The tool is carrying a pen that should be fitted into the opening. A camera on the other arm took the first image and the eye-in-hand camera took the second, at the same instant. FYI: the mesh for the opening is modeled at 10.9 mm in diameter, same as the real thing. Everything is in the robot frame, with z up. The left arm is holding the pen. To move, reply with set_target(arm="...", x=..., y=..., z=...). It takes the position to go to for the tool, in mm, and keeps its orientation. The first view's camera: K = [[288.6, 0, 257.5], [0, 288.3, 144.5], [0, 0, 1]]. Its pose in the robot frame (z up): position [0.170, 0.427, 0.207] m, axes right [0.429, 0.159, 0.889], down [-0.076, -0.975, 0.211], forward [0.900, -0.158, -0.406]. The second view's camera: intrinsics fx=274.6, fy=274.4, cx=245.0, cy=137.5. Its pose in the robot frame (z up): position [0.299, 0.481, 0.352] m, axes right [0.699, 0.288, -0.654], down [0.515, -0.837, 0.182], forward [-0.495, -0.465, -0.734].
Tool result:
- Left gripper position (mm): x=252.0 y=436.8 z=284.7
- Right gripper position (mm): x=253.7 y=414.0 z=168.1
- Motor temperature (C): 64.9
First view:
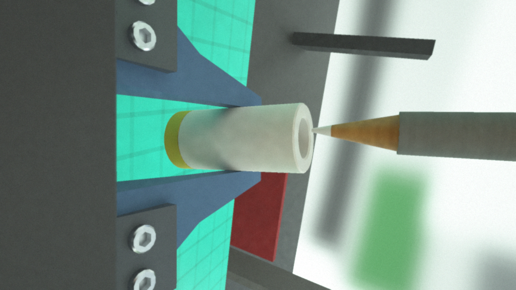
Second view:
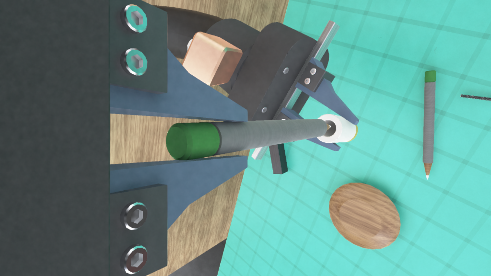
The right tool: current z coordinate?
168.1 mm
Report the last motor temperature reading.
64.9 C
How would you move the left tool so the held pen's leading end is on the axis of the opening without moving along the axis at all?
set_target(arm="left", x=250.7, y=434.8, z=285.1)
